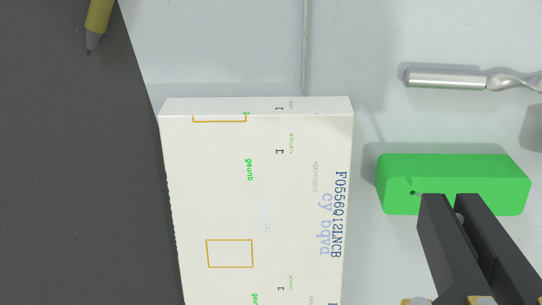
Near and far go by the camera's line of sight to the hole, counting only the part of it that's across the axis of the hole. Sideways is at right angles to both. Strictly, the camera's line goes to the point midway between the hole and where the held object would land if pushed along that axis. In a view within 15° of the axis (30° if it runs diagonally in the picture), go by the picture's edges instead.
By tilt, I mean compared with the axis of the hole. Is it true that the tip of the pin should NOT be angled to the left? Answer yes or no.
yes

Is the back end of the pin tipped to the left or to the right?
right

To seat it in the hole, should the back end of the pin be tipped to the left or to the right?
left

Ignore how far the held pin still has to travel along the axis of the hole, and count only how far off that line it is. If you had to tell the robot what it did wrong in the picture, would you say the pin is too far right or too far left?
I'd say it's too far right.

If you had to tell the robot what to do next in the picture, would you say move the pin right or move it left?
I'd say move it left.

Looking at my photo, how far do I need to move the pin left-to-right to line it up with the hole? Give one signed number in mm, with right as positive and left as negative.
-1 mm

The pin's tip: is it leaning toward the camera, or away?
away

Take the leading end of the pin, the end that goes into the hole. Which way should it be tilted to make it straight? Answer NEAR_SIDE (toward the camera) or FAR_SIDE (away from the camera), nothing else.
NEAR_SIDE

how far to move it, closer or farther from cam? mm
farther, 2 mm
